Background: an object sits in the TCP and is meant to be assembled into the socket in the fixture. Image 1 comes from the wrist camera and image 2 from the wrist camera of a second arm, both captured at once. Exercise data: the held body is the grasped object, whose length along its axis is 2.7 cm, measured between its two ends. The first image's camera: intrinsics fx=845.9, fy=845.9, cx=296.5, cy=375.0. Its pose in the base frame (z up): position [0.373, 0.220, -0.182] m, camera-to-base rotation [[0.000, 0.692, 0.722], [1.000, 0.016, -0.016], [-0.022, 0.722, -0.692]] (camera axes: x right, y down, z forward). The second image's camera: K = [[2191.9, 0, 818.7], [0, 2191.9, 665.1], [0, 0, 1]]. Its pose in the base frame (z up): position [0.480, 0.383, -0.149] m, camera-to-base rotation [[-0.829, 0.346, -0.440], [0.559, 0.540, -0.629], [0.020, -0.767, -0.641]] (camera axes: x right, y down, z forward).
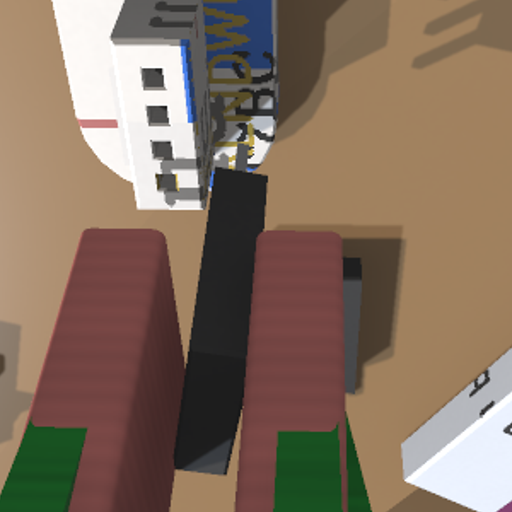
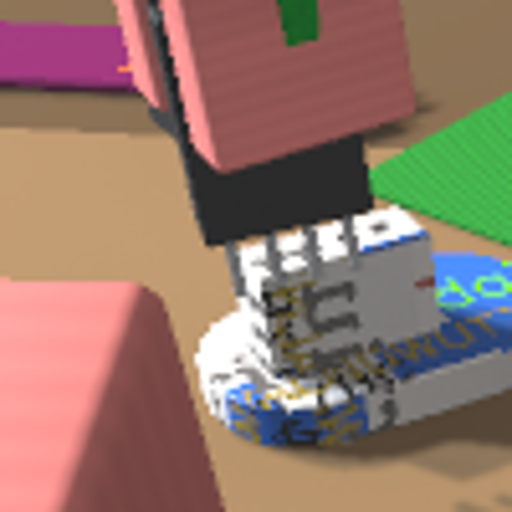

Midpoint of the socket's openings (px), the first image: (160, 133)
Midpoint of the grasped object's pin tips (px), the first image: (234, 194)
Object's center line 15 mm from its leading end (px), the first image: (222, 304)
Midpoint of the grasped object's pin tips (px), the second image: (299, 280)
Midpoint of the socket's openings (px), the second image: (331, 241)
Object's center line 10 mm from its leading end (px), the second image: (278, 181)
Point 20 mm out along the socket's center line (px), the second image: (303, 38)
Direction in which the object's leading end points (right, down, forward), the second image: [0.02, 0.75, 0.66]
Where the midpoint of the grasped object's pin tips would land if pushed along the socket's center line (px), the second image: (300, 288)
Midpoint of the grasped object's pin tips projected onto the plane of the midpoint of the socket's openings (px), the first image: (235, 189)
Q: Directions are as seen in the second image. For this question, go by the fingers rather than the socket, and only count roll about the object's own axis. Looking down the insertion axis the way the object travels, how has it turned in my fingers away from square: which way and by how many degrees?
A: Clockwise, 11 degrees
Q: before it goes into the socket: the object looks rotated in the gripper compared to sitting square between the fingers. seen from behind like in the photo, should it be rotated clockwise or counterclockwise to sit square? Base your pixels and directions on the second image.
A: counterclockwise
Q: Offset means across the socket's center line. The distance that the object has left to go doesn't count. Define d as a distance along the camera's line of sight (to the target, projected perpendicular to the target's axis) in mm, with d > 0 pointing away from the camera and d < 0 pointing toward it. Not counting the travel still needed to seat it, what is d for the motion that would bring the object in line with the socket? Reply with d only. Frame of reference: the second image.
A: 8.2
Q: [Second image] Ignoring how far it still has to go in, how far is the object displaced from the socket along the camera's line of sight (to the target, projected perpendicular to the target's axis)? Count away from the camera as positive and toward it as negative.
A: -8.2 mm
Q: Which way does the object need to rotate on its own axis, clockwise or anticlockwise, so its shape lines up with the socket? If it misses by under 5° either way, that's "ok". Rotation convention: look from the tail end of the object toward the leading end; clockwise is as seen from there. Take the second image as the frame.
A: Anticlockwise
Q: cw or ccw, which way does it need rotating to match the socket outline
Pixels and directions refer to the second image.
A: ccw
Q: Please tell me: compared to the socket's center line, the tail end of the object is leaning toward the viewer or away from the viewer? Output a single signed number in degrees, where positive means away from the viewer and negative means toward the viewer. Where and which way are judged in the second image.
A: -1
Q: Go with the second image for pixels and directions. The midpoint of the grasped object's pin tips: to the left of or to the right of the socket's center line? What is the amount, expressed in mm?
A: 3.4 mm left
